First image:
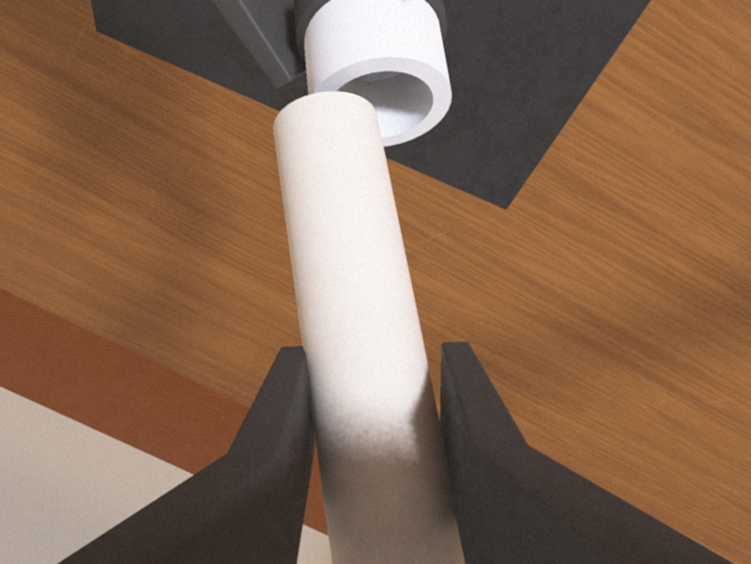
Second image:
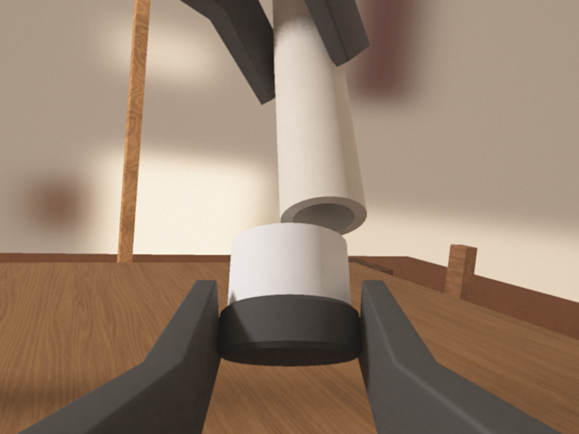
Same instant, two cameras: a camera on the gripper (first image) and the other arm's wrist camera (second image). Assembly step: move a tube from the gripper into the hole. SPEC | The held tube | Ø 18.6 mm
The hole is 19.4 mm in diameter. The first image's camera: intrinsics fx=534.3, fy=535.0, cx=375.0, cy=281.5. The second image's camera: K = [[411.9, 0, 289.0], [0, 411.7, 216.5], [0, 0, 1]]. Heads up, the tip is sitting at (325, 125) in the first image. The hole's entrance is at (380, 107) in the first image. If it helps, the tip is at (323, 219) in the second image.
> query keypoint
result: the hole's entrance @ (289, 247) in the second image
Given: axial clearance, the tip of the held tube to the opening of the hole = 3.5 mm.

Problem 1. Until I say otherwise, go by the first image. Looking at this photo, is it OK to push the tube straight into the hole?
Not yet. Tilt the tube's back end 4 deg to the left, pivoting on its tip. Move the tube 10 mm to the right and 1 mm further from the camera. Then push it straight in.
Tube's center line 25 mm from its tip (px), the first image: (347, 255)
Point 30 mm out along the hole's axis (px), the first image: (400, 260)
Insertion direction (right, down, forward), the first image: [-0.11, -0.94, 0.31]
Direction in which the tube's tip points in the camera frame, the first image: [-0.17, -0.94, 0.29]
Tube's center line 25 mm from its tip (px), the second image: (314, 130)
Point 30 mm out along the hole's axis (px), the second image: (289, 140)
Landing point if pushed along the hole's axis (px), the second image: (324, 234)
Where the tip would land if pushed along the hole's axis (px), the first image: (324, 109)

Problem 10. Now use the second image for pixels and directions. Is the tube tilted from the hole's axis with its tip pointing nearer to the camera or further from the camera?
Nearer
